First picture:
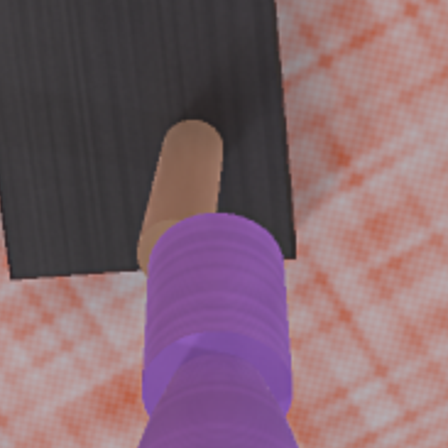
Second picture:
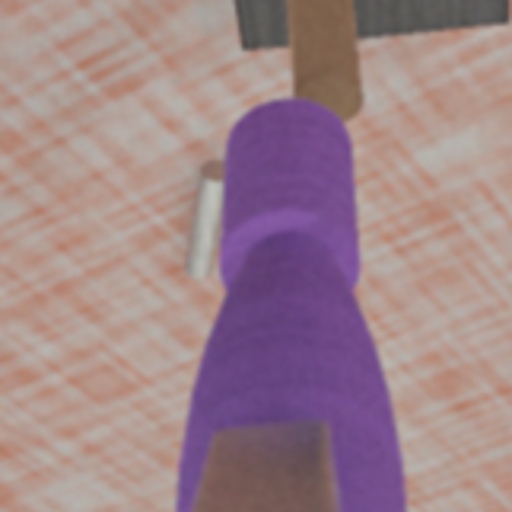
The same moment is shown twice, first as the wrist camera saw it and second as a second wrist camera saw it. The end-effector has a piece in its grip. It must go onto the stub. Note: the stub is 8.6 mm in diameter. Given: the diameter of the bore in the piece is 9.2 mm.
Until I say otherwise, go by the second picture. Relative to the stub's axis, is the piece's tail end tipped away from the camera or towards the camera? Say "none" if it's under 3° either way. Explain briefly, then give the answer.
If it were straight, the piece would be seen about 48° from end-on
It's seen about 34° from end-on
Its tail end leans 48 - 34 = 14° towards the camera, so its leading end points away from the camera
Answer: Towards

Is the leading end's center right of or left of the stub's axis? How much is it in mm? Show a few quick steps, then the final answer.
Leading end at (289, 150), stub at (329, 102)
Gap along the axis ≈ 6.8 mm
Pushed straight on, it lands at (286, 109)
Its miss has a component of 43.0 px left
Scale that way ≈ 8.22 px/mm
Offset = 43.0 / 8.22 = 5.2 mm
Answer: Left, 5.2 mm

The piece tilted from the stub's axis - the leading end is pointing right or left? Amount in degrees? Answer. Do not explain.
Right, 2°

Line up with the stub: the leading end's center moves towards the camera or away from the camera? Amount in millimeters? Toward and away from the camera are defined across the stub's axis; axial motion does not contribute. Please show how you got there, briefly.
The second picture: leading end at (289, 150), stub at (329, 102)
The first picture: leading end at (216, 268), stub at (173, 254)
Let g be the gap along the axis, d the offset away from the second picture's camera, and s the offset to the right in the second picture
s ≈ -5.2 mm
In the second picture it looks 5.2 mm out along the axis: 0.72 g + 0.7 d + 0.01 s = 5.2
In the first picture it looks 0.7 mm out along the axis: 0.36 g - 0.91 d + 0.22 s = 0.7
Solving: g = 6.7 mm, d = 0.6 mm
Answer: Towards, 0.6 mm
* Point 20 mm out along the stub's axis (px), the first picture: (161, 321)
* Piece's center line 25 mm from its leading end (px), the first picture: (217, 411)
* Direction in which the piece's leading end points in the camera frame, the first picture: [0.01, -0.52, 0.85]
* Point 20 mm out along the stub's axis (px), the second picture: (340, 230)
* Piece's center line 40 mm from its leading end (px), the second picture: (290, 386)
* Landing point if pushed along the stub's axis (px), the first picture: (218, 247)

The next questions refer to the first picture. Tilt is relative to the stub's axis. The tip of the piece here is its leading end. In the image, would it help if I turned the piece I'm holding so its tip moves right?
Yes

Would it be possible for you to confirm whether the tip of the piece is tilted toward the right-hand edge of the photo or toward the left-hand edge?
It is tilted toward the left-hand edge.

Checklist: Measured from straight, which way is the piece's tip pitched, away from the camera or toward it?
The tip is pitched 13° toward the camera.
